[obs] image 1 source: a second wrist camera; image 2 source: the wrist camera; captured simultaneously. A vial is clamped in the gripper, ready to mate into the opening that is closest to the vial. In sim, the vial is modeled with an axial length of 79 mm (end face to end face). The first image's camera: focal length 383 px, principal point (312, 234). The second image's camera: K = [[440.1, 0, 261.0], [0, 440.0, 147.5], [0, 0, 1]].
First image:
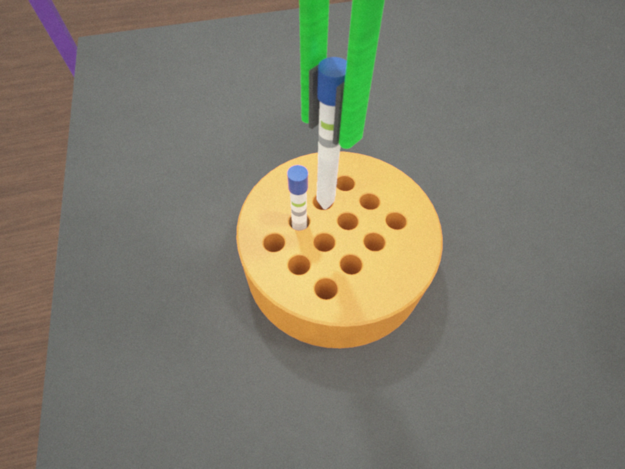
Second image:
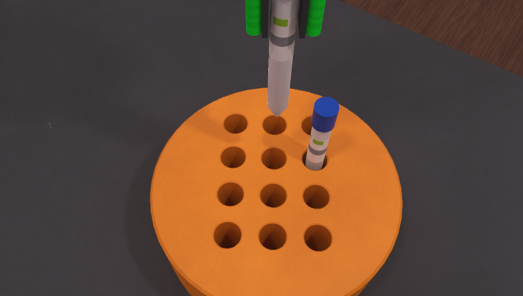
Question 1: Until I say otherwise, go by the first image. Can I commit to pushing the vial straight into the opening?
Yes. It's lined up and straight, so guide it straight in.
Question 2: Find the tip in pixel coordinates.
(325, 207)
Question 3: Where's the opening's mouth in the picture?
(324, 241)
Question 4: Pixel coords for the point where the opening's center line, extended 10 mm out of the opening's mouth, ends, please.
(325, 232)
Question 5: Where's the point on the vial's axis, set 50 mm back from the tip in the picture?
(330, 133)
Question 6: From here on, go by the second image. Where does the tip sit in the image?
(276, 114)
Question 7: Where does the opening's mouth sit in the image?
(274, 157)
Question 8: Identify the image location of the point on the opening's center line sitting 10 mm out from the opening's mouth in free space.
(274, 147)
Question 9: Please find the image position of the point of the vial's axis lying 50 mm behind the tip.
(282, 30)
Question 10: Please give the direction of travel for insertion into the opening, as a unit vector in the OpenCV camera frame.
[-0.01, 0.52, 0.85]
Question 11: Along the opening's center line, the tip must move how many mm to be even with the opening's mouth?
35.6 mm
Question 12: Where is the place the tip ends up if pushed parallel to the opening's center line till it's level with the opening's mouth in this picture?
(274, 155)
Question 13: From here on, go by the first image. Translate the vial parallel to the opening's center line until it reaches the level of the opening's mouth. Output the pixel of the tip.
(322, 243)
